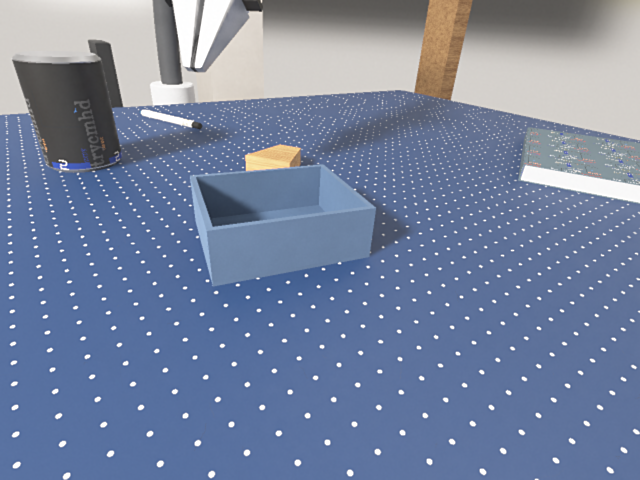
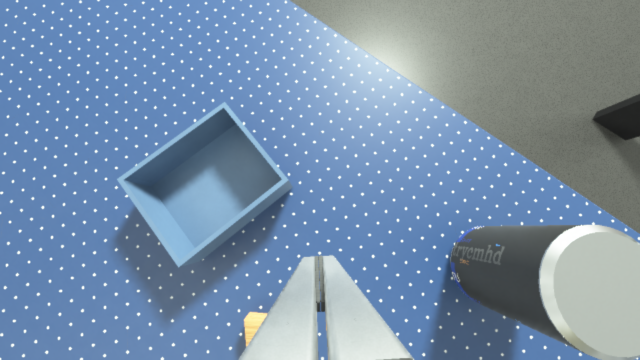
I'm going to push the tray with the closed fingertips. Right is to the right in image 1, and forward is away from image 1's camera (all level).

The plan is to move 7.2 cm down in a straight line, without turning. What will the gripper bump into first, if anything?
Nothing
